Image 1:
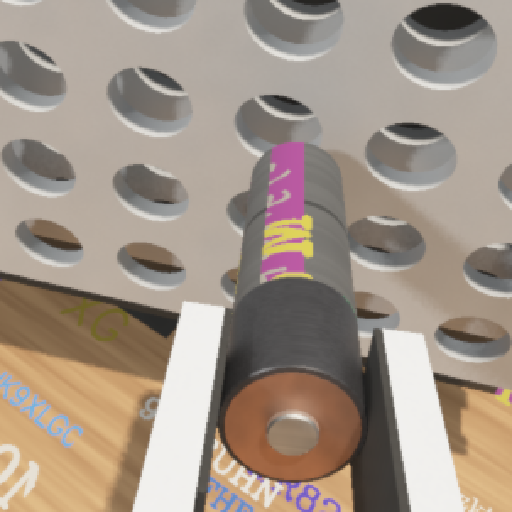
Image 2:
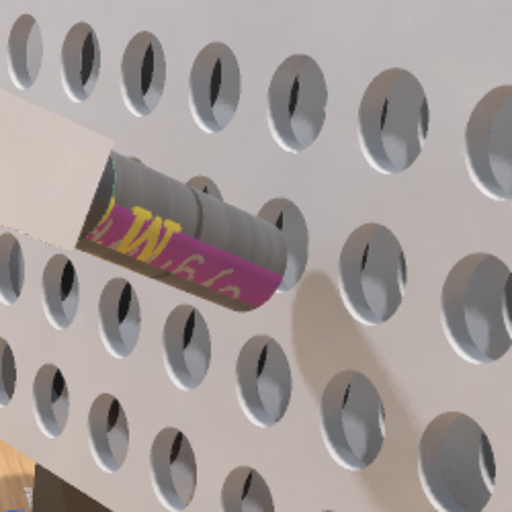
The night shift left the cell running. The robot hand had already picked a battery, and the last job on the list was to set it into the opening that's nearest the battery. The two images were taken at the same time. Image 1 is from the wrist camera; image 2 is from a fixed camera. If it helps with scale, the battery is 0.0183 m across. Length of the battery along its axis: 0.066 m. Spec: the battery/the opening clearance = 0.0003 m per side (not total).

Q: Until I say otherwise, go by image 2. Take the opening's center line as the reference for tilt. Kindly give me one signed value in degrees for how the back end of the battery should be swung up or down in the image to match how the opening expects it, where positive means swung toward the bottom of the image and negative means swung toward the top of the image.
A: +17°
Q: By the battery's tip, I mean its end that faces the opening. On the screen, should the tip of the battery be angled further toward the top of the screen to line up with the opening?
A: Yes
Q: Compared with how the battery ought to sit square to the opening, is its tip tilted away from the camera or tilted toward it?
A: Away from the camera
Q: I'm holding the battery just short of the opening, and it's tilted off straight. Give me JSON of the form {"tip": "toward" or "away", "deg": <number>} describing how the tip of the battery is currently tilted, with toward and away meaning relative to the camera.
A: {"tip": "away", "deg": 11}
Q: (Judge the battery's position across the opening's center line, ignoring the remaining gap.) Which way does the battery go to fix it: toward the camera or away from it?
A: Away from the camera, 5.6 mm.
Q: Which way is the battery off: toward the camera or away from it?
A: Toward the camera, 5.6 mm.
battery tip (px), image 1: (296, 182)
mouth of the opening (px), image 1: (277, 130)
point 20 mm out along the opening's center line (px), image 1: (257, 197)
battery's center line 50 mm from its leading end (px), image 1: (293, 346)
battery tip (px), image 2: (251, 266)
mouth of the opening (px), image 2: (279, 245)
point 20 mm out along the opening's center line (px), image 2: (196, 246)
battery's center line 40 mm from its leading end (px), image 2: (104, 204)
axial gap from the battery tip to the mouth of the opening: 10.9 mm
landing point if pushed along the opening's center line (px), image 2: (296, 265)
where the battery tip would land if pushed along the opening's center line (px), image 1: (305, 146)
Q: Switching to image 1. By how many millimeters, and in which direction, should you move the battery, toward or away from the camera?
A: 2.4 mm toward the camera
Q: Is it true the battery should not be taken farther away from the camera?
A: Yes
